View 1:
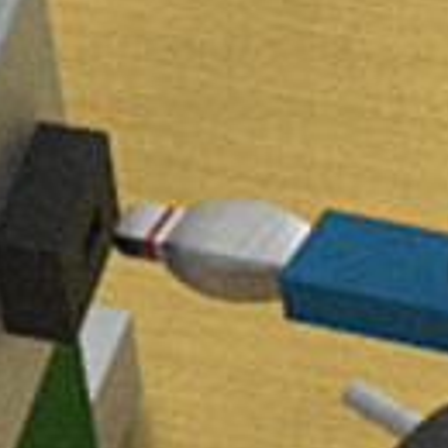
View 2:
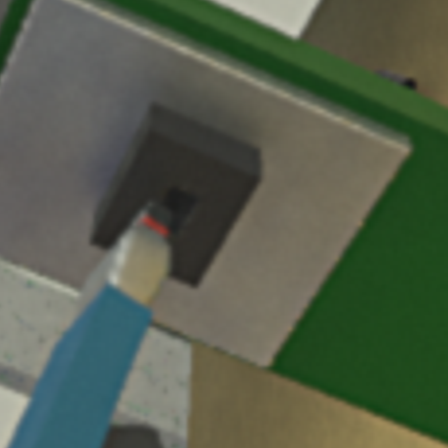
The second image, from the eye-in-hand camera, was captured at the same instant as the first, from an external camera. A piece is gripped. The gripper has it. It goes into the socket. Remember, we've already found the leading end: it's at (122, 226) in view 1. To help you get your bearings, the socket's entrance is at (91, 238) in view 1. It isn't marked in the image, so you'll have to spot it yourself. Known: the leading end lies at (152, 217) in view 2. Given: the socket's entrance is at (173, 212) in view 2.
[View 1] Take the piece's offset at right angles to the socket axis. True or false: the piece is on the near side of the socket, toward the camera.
True
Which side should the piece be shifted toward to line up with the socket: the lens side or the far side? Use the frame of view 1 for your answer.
the far side
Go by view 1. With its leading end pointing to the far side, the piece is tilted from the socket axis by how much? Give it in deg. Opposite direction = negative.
+12
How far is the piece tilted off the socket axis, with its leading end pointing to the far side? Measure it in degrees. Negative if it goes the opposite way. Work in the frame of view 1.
+12
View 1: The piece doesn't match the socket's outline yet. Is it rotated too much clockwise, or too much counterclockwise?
It's rotated too much clockwise.
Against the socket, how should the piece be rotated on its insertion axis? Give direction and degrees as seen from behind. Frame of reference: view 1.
Anticlockwise 8°
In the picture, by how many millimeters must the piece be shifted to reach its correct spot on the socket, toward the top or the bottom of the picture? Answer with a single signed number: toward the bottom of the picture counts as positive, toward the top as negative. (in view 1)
+1.7 mm
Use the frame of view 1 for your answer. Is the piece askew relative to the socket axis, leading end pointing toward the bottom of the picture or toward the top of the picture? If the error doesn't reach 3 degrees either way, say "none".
none
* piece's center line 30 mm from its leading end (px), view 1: (401, 283)
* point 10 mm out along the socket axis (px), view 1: (190, 254)
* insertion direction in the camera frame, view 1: [-0.98, -0.15, 0.15]
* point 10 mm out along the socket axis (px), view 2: (170, 258)
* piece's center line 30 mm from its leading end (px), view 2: (74, 394)
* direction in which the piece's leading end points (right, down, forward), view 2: [0.30, -0.63, 0.72]
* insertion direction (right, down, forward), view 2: [0.12, -0.58, 0.81]
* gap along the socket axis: 3.3 mm
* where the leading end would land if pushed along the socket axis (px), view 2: (153, 202)
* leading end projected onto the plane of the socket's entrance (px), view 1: (89, 221)
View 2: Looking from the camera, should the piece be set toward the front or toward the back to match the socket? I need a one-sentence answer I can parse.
It should be set toward the back.
